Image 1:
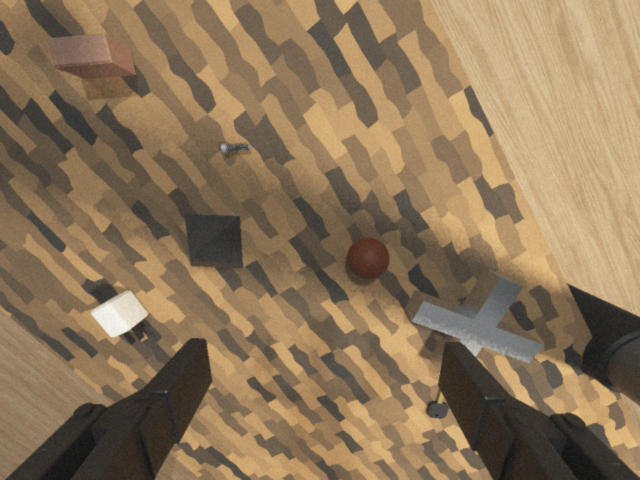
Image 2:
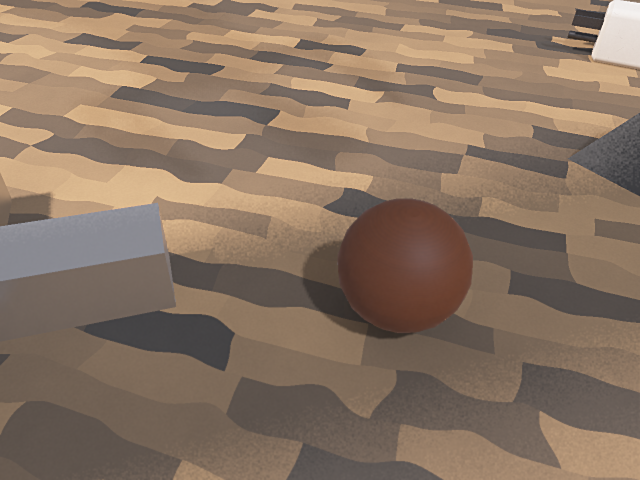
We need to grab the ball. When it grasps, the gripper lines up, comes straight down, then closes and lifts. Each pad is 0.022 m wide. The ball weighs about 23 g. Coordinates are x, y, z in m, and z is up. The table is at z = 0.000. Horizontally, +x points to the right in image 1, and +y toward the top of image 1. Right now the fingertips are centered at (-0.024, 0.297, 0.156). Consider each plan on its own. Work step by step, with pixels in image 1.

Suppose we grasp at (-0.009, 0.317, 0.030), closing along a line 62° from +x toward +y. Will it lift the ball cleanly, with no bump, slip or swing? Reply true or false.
Open fingertips: (314, 288) and (370, 193)
Their height above the table: 0.030 m
Way in: clear.
Between the pads: nothing. They close 0.003 m to the side of it.
Answer: false

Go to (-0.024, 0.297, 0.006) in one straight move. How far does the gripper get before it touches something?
Path of the gripper's tip: (324, 362) to (324, 254)
Height above the table: 0.156 m to 0.006 m
After 0.119 m, a finger hits the ball at (382, 266).
Answer: About 0.119 m
